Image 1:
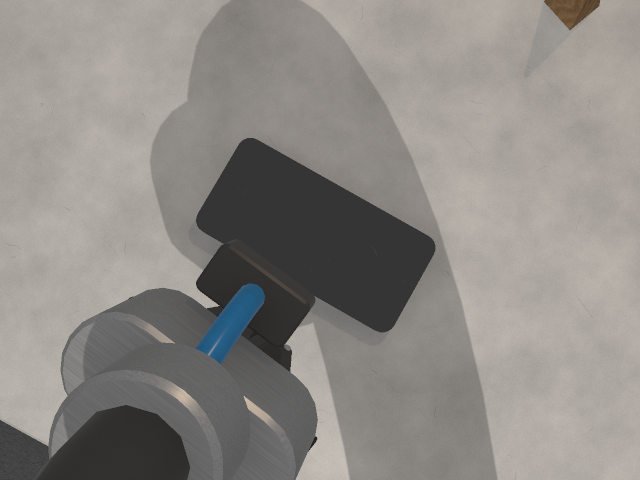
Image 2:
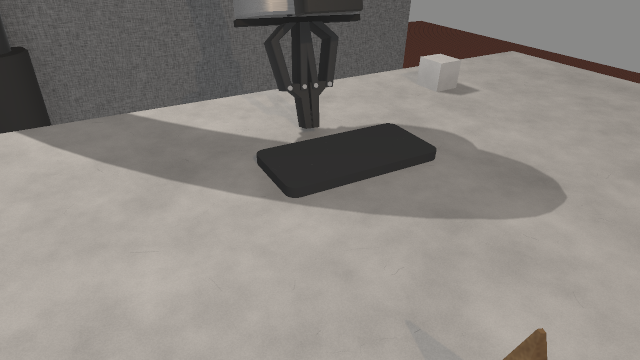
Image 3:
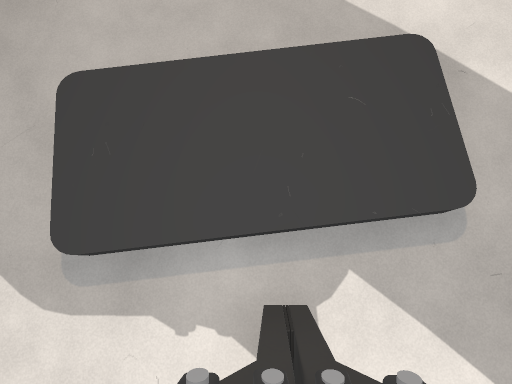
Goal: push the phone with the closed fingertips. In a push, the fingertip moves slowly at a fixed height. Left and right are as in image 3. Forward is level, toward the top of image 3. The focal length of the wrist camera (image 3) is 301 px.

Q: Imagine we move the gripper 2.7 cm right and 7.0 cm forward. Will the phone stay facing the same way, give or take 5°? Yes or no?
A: No

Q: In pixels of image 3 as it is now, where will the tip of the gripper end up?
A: [350, 144]

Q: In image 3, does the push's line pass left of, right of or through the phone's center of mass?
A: Right of it
